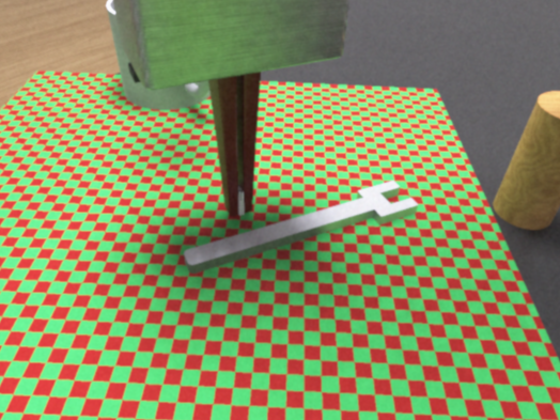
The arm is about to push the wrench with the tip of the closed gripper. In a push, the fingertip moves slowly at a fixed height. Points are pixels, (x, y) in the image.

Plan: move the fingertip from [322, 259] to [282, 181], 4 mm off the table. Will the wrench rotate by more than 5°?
Yes.
